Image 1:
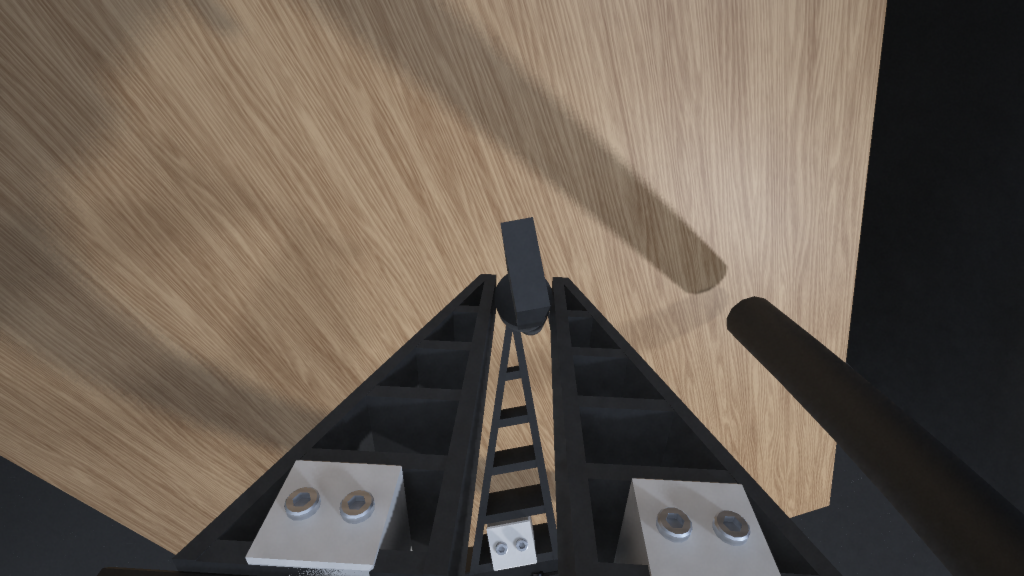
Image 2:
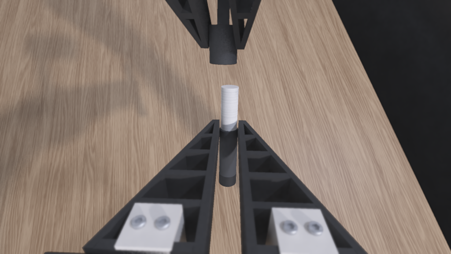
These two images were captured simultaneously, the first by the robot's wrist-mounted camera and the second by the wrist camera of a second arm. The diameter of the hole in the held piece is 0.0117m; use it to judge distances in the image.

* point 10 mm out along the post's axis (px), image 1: (535, 301)
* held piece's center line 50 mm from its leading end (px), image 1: (524, 281)
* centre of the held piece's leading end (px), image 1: (523, 306)
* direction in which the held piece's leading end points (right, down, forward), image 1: [0.02, 0.15, 0.99]
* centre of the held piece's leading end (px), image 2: (223, 63)
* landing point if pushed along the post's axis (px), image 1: (522, 311)
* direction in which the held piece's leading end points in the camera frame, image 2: [-0.02, 0.92, 0.39]
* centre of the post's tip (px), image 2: (229, 86)
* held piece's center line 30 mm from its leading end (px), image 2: (223, 8)
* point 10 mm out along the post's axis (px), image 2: (230, 70)
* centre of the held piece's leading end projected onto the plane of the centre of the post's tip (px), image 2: (222, 87)
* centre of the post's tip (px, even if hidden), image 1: (534, 304)
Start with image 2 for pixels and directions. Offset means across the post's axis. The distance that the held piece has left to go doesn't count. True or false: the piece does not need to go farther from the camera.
False
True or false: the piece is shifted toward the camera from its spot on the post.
True
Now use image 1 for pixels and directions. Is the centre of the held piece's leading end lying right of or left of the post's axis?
left
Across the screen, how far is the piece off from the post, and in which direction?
4.2 mm to the left
